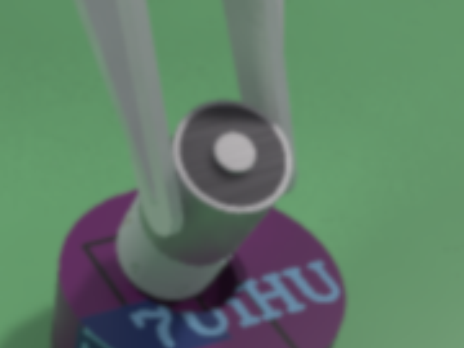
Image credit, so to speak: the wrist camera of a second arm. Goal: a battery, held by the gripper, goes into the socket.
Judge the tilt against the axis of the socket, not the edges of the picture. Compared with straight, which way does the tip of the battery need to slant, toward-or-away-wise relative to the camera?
Toward the camera
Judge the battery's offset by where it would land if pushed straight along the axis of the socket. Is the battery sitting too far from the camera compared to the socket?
No
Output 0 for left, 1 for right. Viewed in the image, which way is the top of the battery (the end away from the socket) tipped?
1
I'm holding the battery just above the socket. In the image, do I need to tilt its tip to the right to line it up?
Yes
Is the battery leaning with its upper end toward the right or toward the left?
Its upper end is leaning toward the right.
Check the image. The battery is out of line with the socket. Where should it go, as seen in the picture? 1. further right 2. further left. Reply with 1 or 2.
1
